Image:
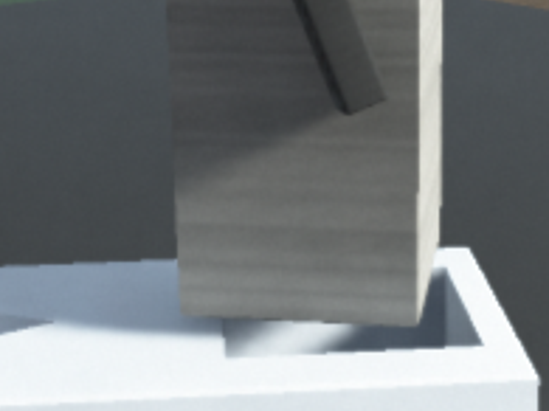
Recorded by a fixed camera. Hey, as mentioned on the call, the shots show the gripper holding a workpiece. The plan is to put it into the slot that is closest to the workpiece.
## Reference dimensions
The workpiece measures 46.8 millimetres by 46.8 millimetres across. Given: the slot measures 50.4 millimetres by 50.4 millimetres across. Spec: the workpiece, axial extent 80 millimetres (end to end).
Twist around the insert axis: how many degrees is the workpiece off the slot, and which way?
13.5°, clockwise

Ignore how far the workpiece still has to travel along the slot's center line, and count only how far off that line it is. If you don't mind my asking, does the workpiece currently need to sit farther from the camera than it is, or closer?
closer

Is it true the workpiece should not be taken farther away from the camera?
Yes

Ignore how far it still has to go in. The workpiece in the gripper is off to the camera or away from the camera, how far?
Away from the camera, 3.1 mm.

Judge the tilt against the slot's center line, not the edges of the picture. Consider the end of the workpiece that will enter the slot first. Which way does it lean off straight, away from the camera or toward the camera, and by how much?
Away from the camera, 3.9°

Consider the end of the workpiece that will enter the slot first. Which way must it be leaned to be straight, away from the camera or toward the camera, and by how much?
Toward the camera, 3.9°

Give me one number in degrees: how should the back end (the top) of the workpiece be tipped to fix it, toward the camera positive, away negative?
-3.9°

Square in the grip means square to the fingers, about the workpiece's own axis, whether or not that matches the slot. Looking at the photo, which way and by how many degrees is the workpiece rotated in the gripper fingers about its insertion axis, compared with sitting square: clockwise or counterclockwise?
clockwise, 20.3°

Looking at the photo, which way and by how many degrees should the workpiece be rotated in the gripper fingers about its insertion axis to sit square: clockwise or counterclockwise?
counterclockwise, 20.3°

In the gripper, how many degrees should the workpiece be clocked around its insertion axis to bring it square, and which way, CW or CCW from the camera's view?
20.3° CCW

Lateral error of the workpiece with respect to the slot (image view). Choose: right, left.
Left

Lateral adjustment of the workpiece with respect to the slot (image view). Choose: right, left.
Right

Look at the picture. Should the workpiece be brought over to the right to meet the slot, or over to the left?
right
